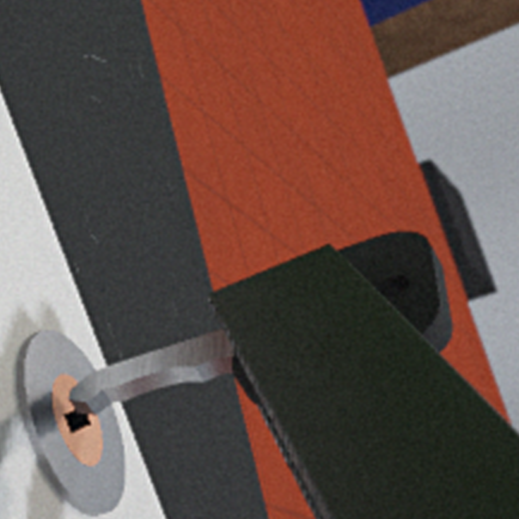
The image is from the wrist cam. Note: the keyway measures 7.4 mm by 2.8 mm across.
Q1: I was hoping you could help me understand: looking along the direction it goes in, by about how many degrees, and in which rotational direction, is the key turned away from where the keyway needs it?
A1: 31.6° counterclockwise
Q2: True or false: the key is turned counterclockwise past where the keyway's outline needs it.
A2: True
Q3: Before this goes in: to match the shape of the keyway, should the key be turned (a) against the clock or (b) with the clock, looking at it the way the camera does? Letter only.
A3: b
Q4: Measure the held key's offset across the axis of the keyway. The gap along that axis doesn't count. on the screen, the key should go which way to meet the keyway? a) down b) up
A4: a
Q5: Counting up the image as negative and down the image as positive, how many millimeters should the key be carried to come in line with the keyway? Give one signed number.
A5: +2.5 mm
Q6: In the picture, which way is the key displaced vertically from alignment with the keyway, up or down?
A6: Up
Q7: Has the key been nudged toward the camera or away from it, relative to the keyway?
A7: Toward it
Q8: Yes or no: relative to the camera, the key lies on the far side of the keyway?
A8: No
